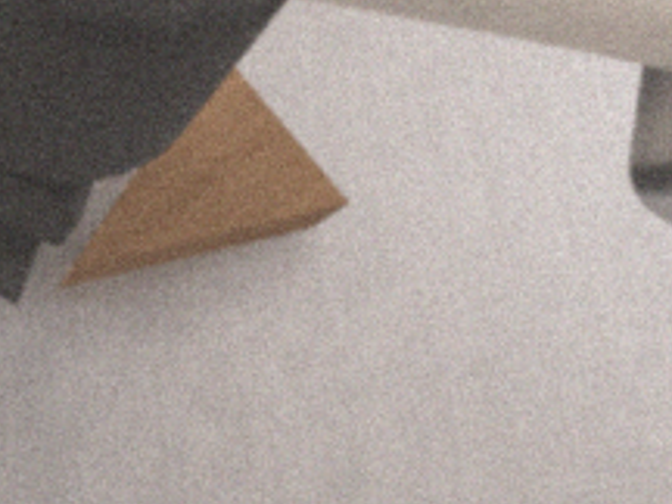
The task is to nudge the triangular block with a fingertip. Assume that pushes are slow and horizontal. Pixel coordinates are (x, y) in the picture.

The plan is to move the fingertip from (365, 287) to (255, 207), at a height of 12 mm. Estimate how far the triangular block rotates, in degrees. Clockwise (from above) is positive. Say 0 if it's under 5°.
-23
